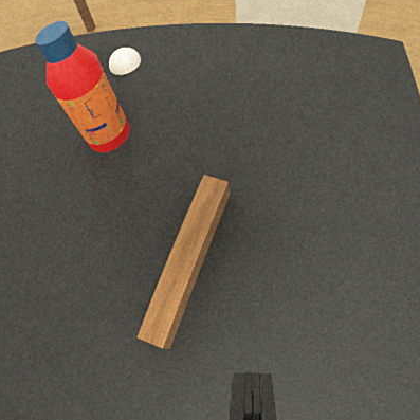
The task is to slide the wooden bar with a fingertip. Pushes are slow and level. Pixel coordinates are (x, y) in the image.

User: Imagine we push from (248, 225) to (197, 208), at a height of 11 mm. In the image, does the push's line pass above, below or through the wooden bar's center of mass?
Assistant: Above it

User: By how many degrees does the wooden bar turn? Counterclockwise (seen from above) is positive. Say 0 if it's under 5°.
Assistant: 17
